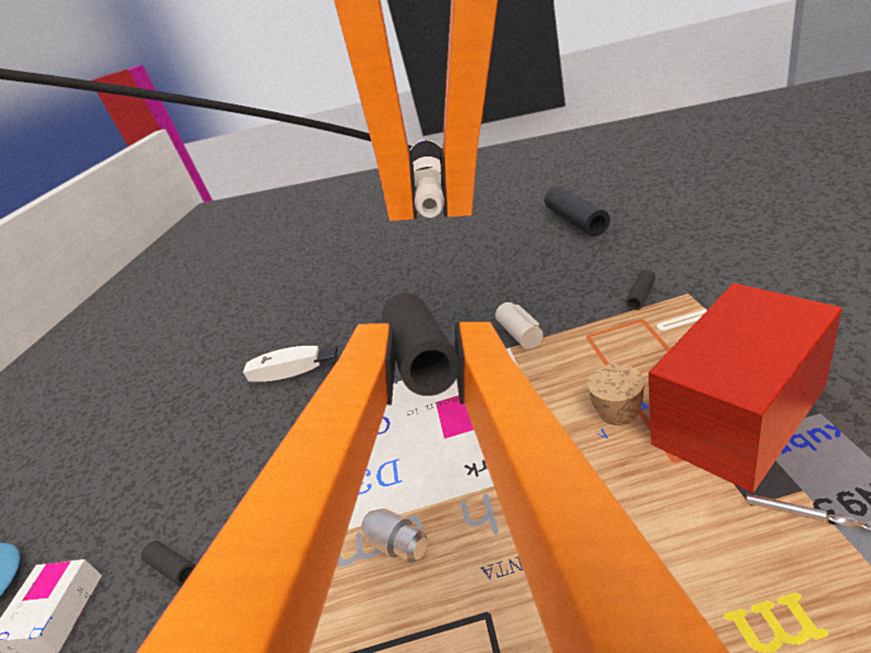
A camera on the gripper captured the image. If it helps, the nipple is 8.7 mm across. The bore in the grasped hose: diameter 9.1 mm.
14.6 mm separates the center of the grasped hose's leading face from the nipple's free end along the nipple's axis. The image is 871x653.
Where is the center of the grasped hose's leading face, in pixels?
(404, 315)
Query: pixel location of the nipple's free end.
(429, 205)
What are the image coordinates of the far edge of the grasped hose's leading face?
(405, 337)
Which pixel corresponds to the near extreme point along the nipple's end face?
(429, 193)
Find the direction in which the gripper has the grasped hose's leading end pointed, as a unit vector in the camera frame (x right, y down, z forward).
[-0.20, -0.33, 0.92]
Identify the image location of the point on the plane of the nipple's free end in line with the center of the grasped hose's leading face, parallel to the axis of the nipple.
(406, 296)
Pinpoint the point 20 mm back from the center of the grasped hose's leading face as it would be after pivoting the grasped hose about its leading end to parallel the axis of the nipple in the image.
(402, 348)
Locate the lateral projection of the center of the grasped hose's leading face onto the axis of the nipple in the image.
(430, 218)
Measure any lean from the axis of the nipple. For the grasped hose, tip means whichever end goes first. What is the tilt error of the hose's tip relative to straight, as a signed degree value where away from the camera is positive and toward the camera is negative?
+6°
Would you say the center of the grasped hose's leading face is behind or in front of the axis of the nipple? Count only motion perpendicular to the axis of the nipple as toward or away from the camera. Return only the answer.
Behind
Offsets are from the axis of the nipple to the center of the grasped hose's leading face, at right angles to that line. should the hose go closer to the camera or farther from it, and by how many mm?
closer to the camera, 28 mm
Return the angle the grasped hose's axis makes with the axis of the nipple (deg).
12 degrees
